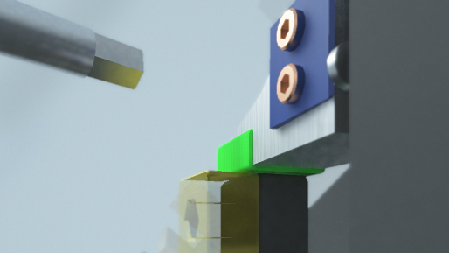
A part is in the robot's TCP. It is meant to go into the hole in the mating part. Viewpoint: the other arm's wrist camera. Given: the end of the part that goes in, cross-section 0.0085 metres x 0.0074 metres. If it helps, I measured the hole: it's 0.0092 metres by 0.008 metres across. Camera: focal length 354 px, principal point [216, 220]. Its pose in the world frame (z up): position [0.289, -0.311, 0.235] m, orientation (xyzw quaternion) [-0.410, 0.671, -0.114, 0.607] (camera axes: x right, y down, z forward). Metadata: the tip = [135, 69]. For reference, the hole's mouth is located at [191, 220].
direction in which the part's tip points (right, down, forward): [0.74, 0.01, 0.67]
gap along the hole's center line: 13.1 mm
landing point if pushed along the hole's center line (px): [198, 79]
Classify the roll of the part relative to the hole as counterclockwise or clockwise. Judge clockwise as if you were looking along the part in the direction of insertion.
clockwise
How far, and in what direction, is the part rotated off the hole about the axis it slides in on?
24 degrees clockwise
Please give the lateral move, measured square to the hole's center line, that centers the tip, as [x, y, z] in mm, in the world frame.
[-8.6, 21.8, -19.2]
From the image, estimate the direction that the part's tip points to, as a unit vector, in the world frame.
[0.66, -0.28, -0.70]
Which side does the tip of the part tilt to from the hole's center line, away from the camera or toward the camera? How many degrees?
20 degrees away
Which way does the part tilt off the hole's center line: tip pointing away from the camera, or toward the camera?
away
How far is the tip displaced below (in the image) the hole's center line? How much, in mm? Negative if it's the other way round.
-30.3
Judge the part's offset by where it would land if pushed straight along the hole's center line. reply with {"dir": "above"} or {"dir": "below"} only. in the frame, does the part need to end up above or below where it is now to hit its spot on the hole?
{"dir": "below"}
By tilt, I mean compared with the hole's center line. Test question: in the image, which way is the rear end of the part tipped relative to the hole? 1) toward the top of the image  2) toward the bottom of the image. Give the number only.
1
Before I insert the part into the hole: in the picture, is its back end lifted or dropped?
Lifted
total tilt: 20 degrees
